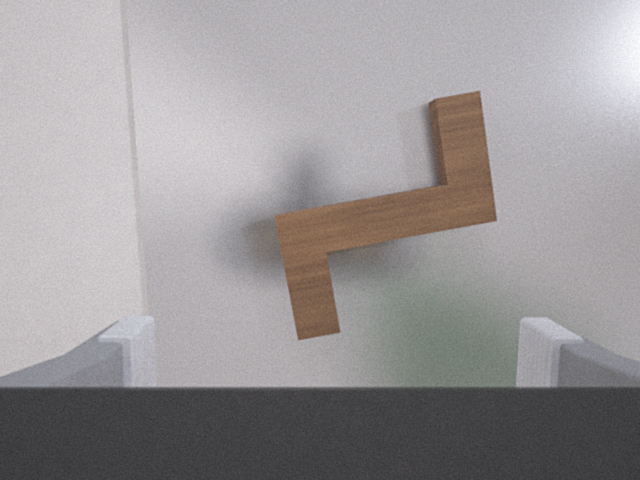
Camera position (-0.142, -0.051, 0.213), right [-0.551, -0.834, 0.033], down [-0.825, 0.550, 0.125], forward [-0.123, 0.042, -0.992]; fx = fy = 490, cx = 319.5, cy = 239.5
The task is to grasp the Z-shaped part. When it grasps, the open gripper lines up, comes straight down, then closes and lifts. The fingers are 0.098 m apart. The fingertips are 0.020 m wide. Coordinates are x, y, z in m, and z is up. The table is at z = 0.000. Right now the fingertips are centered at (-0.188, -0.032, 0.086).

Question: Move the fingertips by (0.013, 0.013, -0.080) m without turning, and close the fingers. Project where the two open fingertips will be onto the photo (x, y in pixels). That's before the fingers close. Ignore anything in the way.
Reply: (168, 281) and (397, 282)

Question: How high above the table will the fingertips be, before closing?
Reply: 0.006 m

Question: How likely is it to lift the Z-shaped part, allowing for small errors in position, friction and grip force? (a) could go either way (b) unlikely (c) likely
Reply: c

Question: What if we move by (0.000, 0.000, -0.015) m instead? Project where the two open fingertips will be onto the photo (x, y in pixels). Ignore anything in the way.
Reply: (170, 339) and (495, 340)

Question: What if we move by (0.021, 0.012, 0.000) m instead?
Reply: (71, 316) and (439, 318)

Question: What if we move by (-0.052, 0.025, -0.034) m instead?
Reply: (212, 479) and (489, 477)
